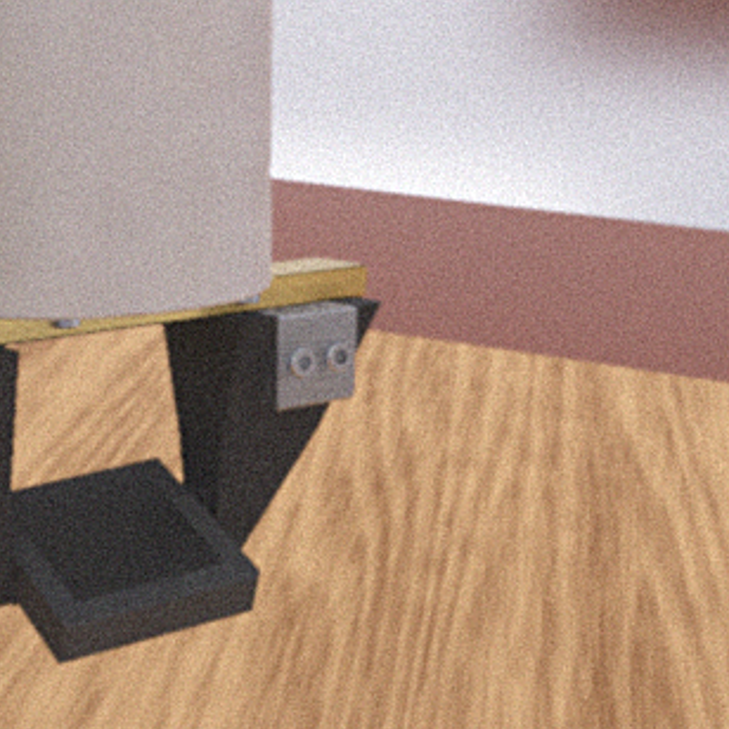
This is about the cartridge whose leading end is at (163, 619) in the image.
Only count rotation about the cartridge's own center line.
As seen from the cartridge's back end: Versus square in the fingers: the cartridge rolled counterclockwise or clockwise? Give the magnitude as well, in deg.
Clockwise, 3°
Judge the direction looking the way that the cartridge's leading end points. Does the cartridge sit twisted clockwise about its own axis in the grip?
Yes
